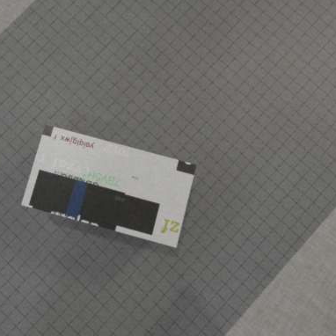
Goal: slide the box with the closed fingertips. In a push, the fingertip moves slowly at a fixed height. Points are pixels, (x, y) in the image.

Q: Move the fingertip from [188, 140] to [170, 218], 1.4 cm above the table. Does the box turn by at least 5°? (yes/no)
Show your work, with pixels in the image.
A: In the image, it goes mostly down.
The center of mass is at [110, 185].
The push's line passes right of the center of mass.
Pushing down, right of the center of mass, turns it clockwise.
Answer: yes
